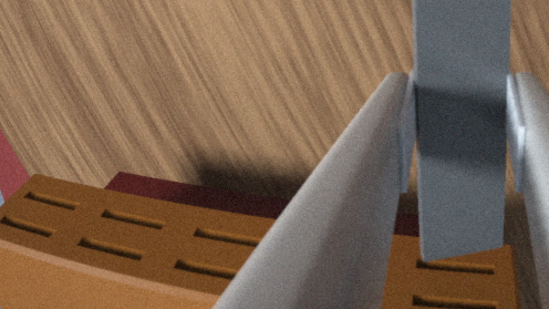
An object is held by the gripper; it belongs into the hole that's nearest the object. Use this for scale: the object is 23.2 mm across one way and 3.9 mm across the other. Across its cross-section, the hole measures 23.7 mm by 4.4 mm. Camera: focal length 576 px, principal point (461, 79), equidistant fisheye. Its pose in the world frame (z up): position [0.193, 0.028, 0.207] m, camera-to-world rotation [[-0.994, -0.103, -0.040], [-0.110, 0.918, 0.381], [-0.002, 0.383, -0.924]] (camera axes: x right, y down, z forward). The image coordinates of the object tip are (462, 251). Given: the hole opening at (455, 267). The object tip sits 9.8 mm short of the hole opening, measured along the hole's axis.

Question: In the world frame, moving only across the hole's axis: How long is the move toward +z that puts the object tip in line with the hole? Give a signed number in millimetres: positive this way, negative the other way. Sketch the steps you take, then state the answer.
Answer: Move to the right ≈ -1.1 mm, along [-1.00, 0.00, 0.08]
Move away from the viewer ≈ 4.1 mm, along [-0.08, 0.00, -1.00]
z: -1.1 × 0.08 + 4.1 × -1.0 = -4.2 mm
Final answer: -4.2
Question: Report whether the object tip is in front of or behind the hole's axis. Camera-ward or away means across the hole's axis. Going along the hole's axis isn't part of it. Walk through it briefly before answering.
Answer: Leading end at (462, 251), hole at (455, 267)
Gap along the axis ≈ 9.8 mm
Pushed straight in, it lands at (458, 276)
Its miss has a component of 9.1 px toward the viewer
Scale that way ≈ 2.2 px/mm
Offset = 9.1 / 2.2 = 4.1 mm
Final answer: In front
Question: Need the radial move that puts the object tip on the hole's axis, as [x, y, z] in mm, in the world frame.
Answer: [0.8, 0.0, -4.2]
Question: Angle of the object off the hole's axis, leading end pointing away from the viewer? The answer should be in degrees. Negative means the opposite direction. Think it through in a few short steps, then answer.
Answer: If it were straight, the object would be seen about 51° from end-on
It's seen about 53° from end-on
Its rear end leans 53 - 51 = 2° away from the viewer, so its leading end points toward the viewer
Final answer: -2
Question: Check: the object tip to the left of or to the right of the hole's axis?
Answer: Right
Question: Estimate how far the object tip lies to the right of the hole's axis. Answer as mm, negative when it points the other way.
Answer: +1.1
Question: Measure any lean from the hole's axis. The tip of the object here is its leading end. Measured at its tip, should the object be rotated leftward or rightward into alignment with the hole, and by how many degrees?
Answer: Leftward, 7°
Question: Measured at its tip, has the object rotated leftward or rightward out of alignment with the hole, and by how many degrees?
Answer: Rightward, 7°
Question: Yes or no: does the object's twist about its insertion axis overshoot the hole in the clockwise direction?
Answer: No
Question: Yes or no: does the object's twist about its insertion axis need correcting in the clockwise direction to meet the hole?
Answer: Yes
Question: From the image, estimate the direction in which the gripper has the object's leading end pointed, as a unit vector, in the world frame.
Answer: [-0.11, 0.99, 0.04]
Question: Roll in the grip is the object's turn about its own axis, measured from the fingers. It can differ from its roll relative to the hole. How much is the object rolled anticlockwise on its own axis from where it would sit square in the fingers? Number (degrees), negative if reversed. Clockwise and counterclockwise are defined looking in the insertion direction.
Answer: +18
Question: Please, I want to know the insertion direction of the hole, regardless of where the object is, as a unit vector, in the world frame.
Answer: [0.00, 1.00, 0.00]
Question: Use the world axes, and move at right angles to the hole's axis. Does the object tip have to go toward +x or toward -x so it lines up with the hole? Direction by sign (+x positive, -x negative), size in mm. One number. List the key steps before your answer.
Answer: Move to the right ≈ -1.1 mm, along [-1.00, 0.00, 0.08]
Move away from the viewer ≈ 4.1 mm, along [-0.08, 0.00, -1.00]
x: -1.1 × -1.0 + 4.1 × -0.08 = 0.8 mm
Final answer: +0.8
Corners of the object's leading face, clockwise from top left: (420, 254), (497, 240), (502, 247), (424, 262)
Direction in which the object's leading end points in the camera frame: [0.00, 0.94, 0.34]
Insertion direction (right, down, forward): [-0.11, 0.92, 0.38]
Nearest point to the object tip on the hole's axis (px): (459, 241)
